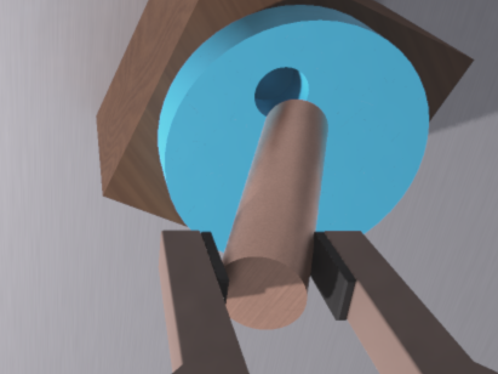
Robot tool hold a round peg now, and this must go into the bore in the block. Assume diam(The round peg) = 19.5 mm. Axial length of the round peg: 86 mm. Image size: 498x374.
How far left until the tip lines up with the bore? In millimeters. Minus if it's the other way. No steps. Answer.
-8.3

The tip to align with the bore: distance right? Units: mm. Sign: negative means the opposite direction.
8.3

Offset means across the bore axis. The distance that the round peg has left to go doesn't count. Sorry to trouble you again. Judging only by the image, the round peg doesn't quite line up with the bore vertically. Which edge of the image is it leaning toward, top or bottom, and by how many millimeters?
Top, 5.0 mm

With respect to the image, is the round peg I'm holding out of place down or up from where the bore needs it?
up

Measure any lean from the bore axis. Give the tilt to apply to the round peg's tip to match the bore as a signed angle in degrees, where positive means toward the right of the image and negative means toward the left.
-21°

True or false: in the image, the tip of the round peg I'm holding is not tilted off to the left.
True

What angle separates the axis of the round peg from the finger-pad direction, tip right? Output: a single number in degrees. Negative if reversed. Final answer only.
21

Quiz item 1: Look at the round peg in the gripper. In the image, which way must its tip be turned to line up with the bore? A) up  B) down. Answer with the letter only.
B

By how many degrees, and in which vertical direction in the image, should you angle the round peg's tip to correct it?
2° down
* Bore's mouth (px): [281, 93]
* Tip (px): [295, 128]
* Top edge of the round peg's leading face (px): [300, 99]
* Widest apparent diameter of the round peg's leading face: 64 px
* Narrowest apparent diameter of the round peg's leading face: 57 px
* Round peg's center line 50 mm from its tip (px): [278, 209]
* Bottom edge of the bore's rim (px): [277, 119]
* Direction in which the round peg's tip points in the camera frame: [0.32, -0.53, 0.78]
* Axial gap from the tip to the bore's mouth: 45.0 mm
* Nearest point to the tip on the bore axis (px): [319, 143]
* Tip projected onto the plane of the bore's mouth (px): [261, 80]
